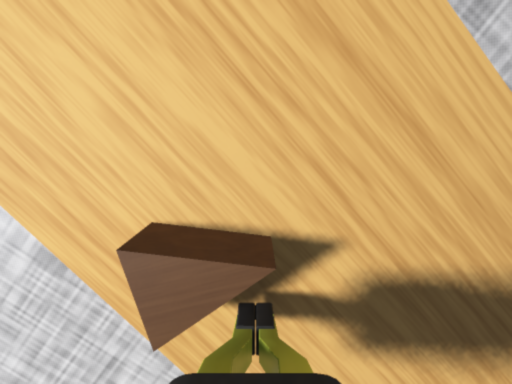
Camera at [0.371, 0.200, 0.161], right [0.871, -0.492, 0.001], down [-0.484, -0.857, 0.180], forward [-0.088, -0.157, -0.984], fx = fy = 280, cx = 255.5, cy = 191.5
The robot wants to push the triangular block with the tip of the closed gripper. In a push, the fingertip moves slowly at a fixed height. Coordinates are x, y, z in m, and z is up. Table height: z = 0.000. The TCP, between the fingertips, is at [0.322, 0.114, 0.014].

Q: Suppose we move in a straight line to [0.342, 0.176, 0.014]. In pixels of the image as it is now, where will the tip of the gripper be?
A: [230, 208]

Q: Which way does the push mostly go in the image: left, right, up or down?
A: up

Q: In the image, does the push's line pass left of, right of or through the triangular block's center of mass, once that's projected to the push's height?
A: Right of it

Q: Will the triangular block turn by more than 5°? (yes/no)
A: yes
